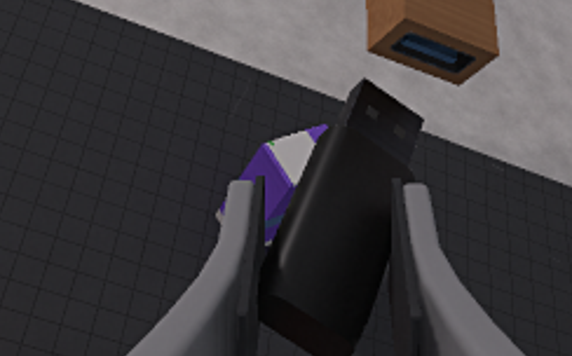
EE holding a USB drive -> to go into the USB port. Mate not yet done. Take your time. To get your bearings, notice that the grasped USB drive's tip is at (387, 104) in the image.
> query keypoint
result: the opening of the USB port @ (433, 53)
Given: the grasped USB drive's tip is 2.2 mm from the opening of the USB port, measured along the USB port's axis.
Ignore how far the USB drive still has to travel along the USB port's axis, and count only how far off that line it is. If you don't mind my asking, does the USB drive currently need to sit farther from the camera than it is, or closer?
closer
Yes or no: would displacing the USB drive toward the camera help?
Yes
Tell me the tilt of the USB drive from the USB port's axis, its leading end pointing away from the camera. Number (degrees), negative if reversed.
13
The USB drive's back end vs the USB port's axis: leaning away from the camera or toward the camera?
Toward
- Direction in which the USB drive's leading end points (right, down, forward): [0.30, -0.61, 0.73]
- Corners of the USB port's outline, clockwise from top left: (391, 48), (409, 32), (474, 58), (456, 73)
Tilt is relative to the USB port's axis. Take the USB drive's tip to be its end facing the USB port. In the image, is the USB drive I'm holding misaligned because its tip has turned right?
Yes
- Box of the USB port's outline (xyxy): [391, 32, 474, 73]
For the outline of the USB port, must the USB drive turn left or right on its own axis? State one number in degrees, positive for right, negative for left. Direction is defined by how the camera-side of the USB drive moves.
2
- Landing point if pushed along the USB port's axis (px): (387, 92)
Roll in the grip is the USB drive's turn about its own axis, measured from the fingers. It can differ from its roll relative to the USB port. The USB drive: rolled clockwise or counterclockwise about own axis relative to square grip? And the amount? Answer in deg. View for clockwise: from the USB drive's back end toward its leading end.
Clockwise, 31°
